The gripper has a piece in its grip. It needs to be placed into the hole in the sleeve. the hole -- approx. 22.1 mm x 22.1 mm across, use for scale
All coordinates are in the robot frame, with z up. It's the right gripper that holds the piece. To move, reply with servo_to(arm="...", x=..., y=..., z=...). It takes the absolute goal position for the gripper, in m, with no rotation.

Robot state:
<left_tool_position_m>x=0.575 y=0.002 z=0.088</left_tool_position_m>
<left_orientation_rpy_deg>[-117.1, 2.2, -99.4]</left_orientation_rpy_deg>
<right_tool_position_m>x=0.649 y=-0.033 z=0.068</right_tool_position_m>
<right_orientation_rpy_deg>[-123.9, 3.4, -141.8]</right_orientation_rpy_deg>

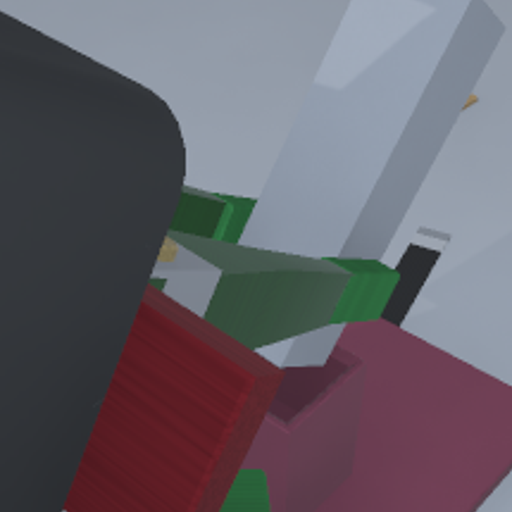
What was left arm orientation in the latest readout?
[-117.1, 2.2, -99.4]

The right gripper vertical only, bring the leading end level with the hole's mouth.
servo_to(arm="right", x=0.649, y=-0.033, z=0.060)

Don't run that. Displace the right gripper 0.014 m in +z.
servo_to(arm="right", x=0.649, y=-0.033, z=0.082)
